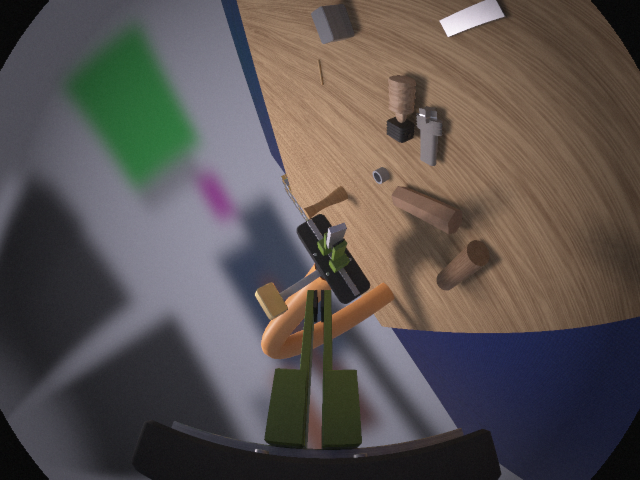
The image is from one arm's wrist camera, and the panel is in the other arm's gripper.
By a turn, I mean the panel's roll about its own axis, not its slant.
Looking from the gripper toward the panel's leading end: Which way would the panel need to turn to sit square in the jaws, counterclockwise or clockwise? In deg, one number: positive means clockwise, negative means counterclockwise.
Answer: 12
